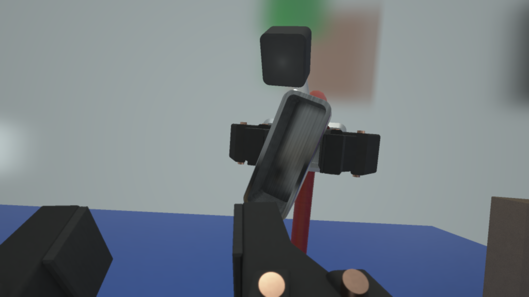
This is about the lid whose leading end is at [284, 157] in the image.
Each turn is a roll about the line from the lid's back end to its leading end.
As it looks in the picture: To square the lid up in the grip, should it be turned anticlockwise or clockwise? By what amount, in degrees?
18° anticlockwise
